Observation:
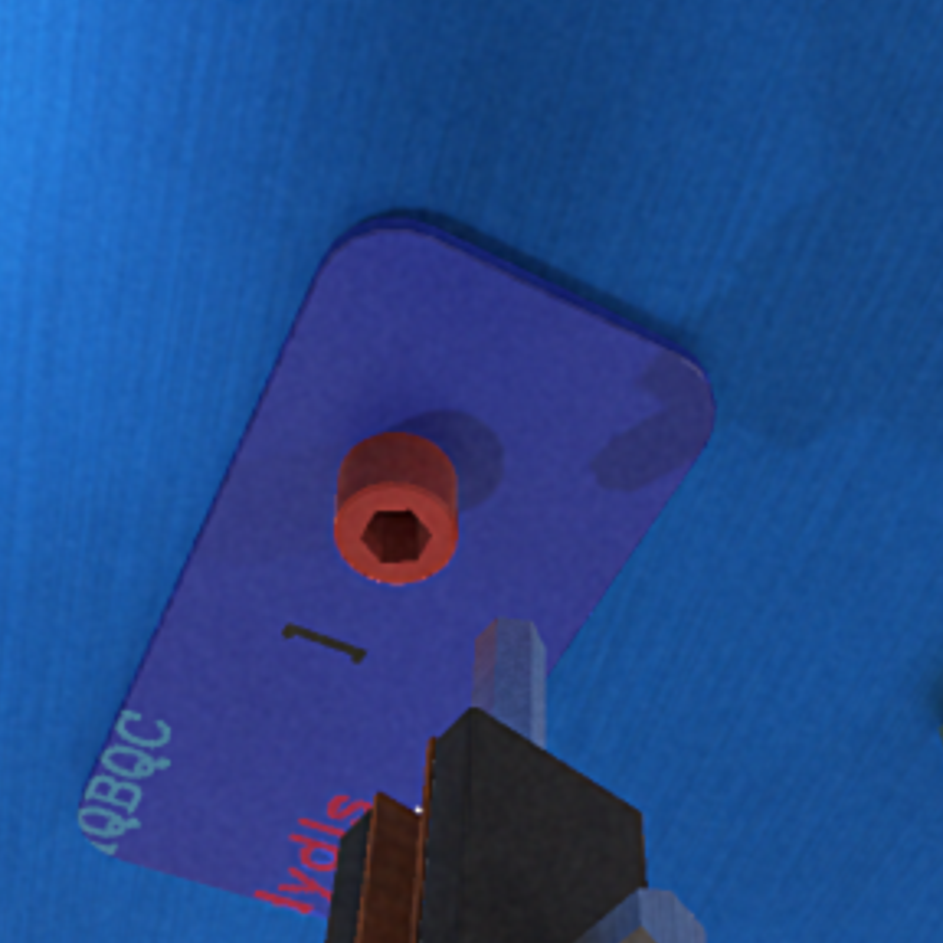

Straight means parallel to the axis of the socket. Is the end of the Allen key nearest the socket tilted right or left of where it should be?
right

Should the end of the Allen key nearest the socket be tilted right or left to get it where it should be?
left

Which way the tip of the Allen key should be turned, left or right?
It should be turned to the left.

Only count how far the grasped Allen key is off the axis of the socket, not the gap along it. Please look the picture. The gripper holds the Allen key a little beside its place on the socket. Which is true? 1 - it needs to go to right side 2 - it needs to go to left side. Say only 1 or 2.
2

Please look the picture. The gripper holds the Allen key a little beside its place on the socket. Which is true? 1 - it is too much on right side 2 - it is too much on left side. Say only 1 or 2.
1

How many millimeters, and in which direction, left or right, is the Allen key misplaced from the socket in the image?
10.4 mm, right

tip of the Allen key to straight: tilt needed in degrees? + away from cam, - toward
-5°

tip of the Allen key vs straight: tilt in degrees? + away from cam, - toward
+5°

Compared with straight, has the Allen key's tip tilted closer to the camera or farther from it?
Farther from the camera.

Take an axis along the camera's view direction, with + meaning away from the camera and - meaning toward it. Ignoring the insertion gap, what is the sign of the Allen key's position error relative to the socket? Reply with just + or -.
+

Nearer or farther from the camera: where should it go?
nearer

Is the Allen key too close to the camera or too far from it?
Too far

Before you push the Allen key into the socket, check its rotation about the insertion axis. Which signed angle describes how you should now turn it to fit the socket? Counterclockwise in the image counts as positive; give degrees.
+11°

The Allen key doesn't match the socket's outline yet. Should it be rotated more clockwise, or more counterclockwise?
It should be rotated more counterclockwise.
